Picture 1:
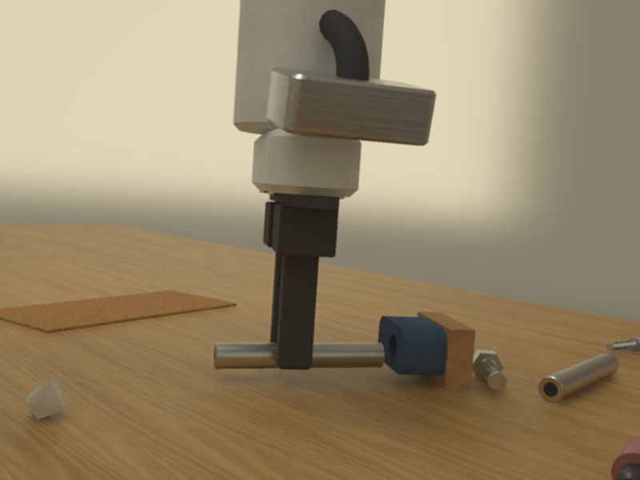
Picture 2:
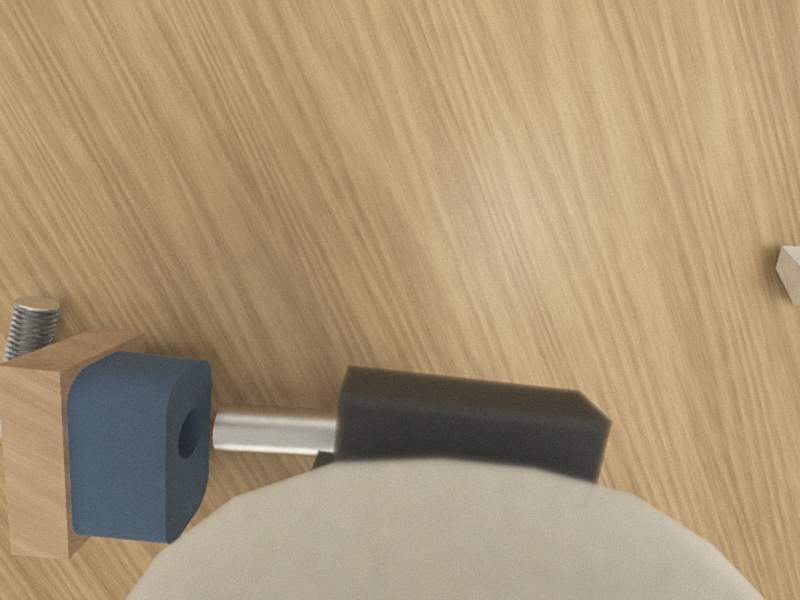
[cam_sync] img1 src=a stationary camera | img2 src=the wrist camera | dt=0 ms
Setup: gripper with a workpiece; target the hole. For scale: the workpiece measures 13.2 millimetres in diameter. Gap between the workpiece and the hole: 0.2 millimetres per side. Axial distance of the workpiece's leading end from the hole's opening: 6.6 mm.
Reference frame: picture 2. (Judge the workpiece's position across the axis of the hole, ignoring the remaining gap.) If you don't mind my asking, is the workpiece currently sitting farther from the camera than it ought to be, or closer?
farther
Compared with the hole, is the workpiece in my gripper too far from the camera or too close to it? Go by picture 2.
It's too far from the camera.
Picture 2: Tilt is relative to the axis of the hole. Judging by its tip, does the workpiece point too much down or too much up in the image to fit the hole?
down
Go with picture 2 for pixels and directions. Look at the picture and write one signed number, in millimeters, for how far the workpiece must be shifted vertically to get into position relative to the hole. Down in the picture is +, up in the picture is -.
+2.5 mm
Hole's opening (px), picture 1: (392, 346)
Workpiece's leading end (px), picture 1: (380, 355)
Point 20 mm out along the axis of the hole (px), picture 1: (356, 345)
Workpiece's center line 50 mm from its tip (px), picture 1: (288, 355)
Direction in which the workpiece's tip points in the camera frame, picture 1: [0.97, 0.03, 0.25]
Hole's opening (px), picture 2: (191, 432)
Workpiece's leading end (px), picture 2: (222, 426)
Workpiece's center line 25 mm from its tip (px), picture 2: (310, 431)
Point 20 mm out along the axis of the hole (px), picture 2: (264, 440)
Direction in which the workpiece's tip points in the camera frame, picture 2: [-1.00, -0.07, -0.03]
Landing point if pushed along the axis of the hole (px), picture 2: (199, 423)
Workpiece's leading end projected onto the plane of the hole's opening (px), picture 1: (392, 355)
